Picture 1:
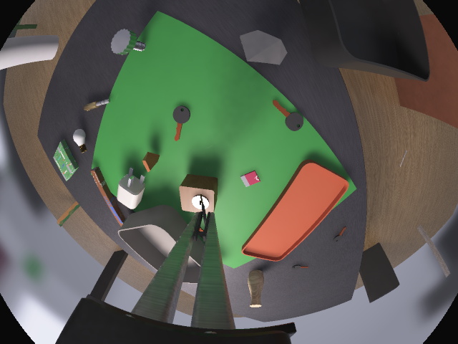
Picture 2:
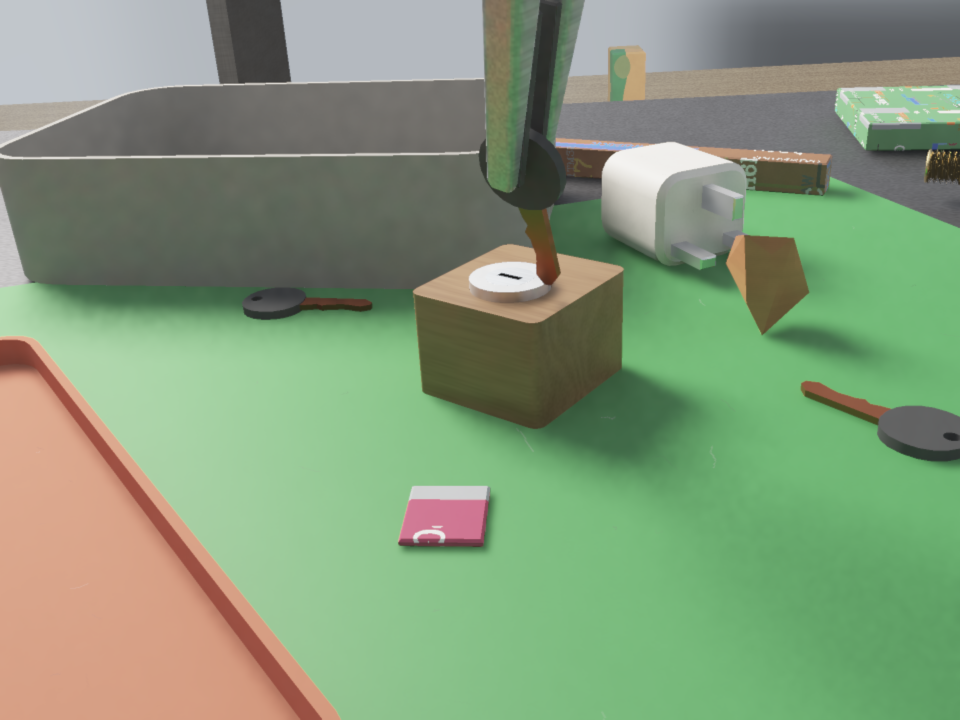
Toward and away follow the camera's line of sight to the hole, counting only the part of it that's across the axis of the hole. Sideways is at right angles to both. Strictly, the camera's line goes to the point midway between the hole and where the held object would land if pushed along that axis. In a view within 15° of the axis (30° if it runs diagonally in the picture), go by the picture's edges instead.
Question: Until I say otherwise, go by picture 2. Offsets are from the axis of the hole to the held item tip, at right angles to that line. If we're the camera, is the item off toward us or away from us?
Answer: toward us
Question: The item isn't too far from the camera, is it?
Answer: No, it isn't.
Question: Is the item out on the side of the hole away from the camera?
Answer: No
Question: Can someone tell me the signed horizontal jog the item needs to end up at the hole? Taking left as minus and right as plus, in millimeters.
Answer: -10.1 mm
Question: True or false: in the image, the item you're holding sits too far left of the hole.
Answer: False
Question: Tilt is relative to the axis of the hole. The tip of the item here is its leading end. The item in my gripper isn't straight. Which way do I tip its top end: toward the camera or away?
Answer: Away from the camera.
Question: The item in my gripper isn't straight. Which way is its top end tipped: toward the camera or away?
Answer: Toward the camera.
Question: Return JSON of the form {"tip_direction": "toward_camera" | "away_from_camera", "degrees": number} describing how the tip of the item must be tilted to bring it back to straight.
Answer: {"tip_direction": "toward_camera", "degrees": 17}
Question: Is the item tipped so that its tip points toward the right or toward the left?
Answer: Its tip points toward the right.
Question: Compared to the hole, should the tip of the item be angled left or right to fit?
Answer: Left.
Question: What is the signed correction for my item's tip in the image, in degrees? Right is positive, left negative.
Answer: -10°
